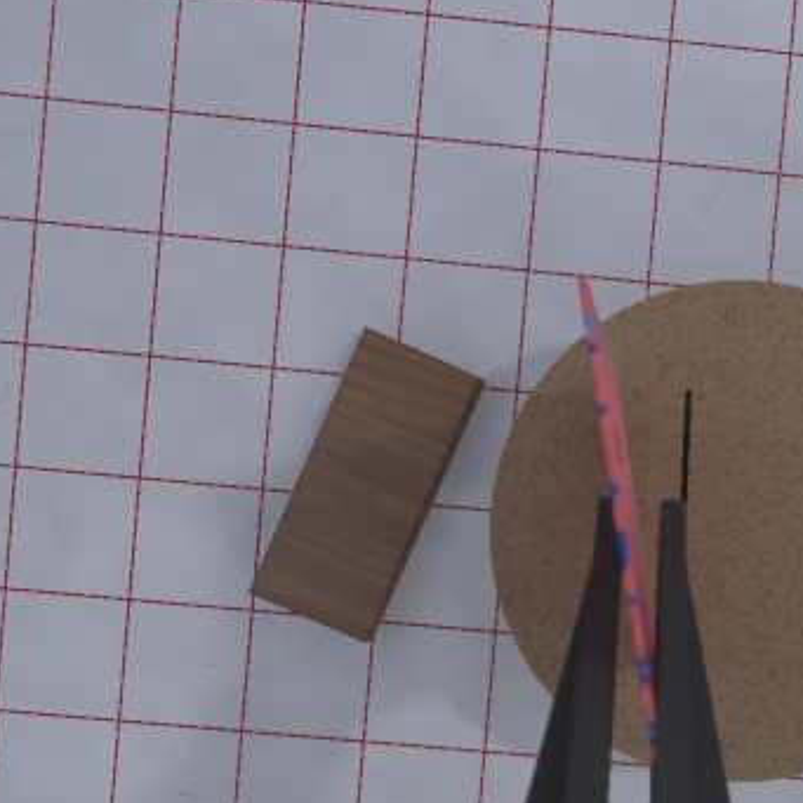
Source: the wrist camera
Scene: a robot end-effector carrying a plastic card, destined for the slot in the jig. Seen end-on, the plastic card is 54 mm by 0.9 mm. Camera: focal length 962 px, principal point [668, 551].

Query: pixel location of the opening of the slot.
[682, 530]
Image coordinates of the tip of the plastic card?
[636, 521]
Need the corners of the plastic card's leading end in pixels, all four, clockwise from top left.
[613, 388], [618, 387], [658, 652], [654, 652]
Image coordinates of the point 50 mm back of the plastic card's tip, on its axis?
[630, 528]
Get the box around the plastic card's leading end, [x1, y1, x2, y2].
[613, 387, 658, 652]
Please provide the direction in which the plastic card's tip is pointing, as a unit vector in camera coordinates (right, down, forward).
[-0.02, -0.05, 1.00]
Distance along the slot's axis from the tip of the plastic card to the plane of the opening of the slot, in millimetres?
Unclear from nearly end-on: about 0 to 12 mm. A look from the side would settle it.
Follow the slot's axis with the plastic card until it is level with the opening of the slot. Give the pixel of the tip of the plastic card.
[636, 521]
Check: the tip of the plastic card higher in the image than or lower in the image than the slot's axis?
higher
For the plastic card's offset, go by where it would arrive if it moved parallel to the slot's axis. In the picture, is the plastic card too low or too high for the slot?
It's too high in the picture.
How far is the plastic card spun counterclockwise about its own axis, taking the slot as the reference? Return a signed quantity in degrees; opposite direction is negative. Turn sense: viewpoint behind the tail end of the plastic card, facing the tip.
11
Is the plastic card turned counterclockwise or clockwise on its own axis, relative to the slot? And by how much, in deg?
counterclockwise, 11°
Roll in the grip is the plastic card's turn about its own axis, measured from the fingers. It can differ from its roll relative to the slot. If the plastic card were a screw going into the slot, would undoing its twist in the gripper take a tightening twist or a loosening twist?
It would take a tightening twist of 11 degrees.
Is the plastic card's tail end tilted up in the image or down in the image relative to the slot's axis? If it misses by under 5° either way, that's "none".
none
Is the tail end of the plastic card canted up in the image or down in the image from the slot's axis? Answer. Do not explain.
down
